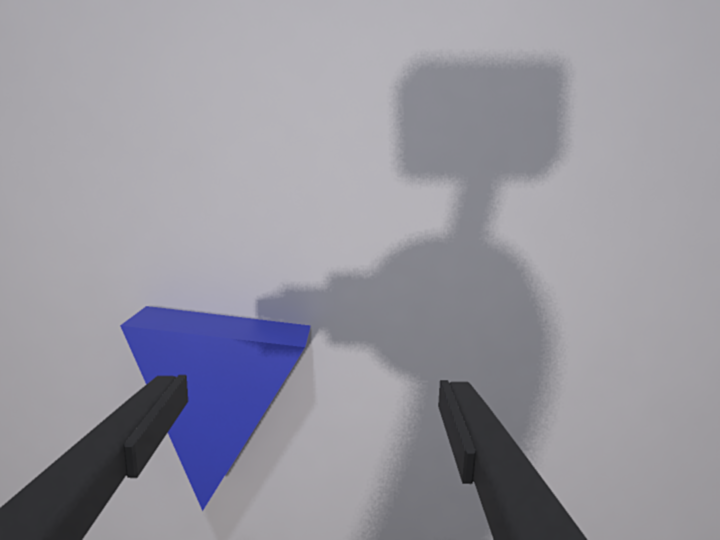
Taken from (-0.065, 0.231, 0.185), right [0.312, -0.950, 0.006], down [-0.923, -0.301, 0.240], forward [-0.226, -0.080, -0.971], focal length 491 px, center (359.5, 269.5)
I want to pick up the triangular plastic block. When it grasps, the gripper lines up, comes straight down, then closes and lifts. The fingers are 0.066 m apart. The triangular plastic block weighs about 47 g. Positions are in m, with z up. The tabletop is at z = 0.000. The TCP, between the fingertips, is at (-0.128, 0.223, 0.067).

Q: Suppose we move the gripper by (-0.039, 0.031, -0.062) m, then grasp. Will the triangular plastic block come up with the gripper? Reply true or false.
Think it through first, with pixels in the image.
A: Open fingertips: (140, 377) and (305, 380)
Their height above the table: 0.004 m
Way in: clear.
The fingers overlap it by 0.018 m from their tips.
Width at the pads: 0.045 m
Once gripped, the pads press on it about 25° from head-on.
Weight: about 47 g
Center of mass: (217, 384), 0.002 m horizontally from the middle of where it's gripped
The pads can hold that.
Answer: true

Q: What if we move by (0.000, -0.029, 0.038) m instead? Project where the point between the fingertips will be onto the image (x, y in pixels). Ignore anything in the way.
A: (440, 527)

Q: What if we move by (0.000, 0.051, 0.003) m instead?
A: (116, 339)

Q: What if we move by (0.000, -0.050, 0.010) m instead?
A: (498, 463)

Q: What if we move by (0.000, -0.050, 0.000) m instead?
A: (489, 442)

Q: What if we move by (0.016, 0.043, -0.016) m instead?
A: (189, 269)

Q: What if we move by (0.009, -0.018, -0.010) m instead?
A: (385, 363)

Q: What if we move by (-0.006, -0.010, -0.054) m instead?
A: (348, 342)
